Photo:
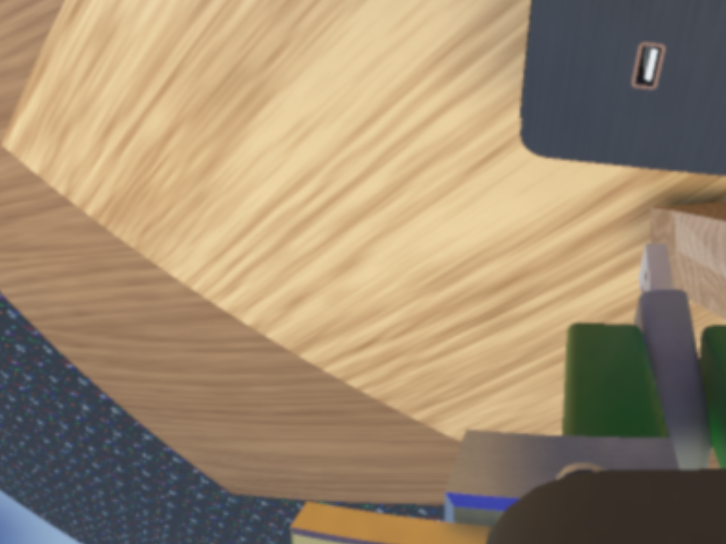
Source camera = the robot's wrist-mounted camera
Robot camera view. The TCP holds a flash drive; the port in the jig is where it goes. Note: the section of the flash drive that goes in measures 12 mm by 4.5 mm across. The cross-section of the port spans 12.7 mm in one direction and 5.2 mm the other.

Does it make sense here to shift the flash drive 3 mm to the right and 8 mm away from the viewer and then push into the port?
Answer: Not yet. That move goes the wrong way. Swing the flash drive's back end 3.8 degrees to the left and 4.7 degrees toward the viewer, pivoting on its tip. Roll it 5.0 degrees clockwise, as seen from its back end. Shift the flash drive 3 mm to the right and 8 mm toward the viewer. Then slide it straight in.

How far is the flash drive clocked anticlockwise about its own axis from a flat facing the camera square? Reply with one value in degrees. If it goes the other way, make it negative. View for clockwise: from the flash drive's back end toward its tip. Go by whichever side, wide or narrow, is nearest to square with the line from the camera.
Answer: -11.3
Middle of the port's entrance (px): [648, 66]
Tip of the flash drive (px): [652, 260]
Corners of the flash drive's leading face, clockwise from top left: [644, 243], [666, 242], [659, 276], [638, 277]
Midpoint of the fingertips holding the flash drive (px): [667, 364]
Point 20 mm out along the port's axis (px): [652, 114]
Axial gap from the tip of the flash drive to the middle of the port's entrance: 58 mm
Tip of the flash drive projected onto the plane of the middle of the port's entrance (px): [640, 90]
